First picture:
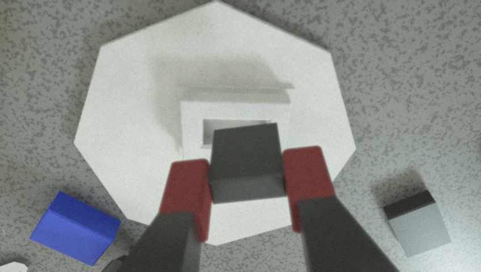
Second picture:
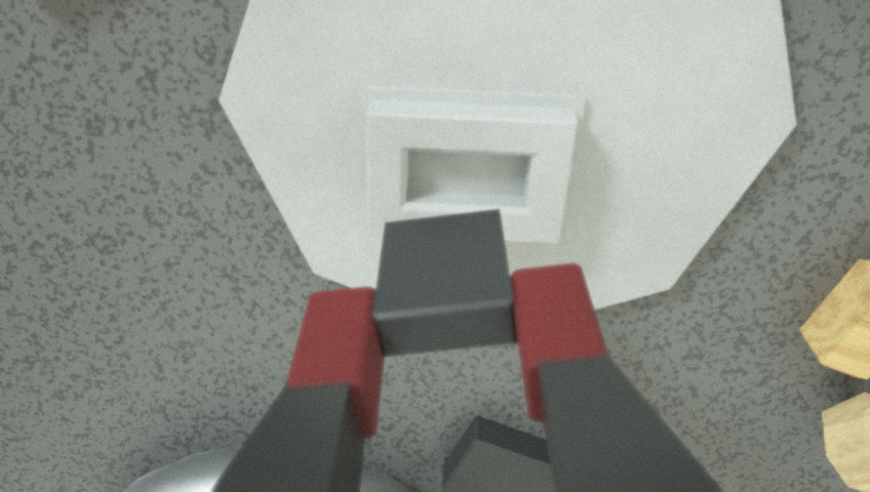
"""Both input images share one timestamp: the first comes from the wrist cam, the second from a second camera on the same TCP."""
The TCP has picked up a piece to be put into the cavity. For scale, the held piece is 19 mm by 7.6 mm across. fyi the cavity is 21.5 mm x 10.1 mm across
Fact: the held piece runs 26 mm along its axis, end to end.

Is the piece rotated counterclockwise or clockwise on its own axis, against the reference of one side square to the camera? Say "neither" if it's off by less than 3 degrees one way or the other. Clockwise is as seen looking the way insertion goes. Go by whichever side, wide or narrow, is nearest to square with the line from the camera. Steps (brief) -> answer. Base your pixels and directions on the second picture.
Across its leading end, its midline runs from (392, 239) to (498, 227)
Square to the camera, that would run from (391, 233) to (498, 232)
So it's rolled about 7° counterclockwise
Answer: Counterclockwise

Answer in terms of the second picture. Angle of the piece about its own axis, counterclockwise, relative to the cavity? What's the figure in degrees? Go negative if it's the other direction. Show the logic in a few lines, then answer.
Across its leading end, its midline runs from (392, 239) to (498, 227)
Matched to the cavity, that would run from (391, 231) to (498, 235)
So it's rolled about 10° counterclockwise
Answer: 10

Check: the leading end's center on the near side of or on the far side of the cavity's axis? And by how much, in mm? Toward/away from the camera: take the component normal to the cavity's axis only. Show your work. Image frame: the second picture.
The second picture: leading end at (445, 233), cavity at (467, 182)
The first picture: leading end at (247, 135), cavity at (234, 134)
Let g be the gap along the axis, d the offset away from the second picture's camera, and s the offset to the right in the second picture
s ≈ -3.9 mm
In the second picture it looks 8.4 mm out along the axis: 0.44 g + 0.9 d + 0.03 s = 8.4
In the first picture it looks 0.4 mm out along the axis: 0.52 g - 0.85 d + 0.02 s = 0.4
Solving: g = 9.1 mm, d = 5.0 mm
Answer: Far side, 5.0 mm

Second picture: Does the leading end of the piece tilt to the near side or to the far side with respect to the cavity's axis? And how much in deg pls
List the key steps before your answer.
If it were straight, the piece would be seen about 30° from end-on
It's seen about 31° from end-on
Its back end leans 31 - 30 = 1° to the far side, so its leading end points to the near side
Answer: Near side, 1 degree

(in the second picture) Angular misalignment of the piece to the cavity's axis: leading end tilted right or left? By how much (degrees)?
Left, 1 degree
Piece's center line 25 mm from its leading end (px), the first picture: (247, 187)
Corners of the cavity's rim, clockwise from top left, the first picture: (202, 120), (268, 121), (265, 147), (202, 146)
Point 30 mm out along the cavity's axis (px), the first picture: (234, 193)
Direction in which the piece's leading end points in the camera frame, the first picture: [0.01, -0.51, 0.86]
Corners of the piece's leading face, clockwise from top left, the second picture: (389, 223), (496, 210), (499, 243), (395, 255)
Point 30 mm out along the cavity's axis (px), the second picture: (470, 278)
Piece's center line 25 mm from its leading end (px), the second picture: (446, 325)
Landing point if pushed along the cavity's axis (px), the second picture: (445, 207)
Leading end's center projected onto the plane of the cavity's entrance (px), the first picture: (246, 120)

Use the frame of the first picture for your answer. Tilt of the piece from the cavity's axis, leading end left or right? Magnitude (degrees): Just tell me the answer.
Right, 1 degree
